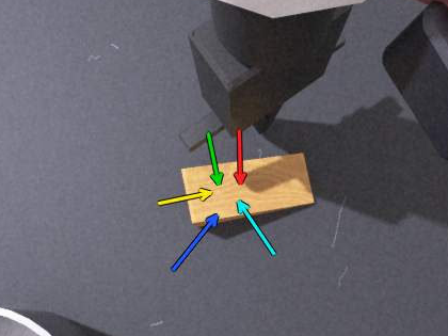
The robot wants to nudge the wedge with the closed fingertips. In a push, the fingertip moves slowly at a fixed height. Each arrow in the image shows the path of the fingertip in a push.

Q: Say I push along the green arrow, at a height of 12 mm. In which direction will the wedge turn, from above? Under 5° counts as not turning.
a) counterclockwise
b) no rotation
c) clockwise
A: a
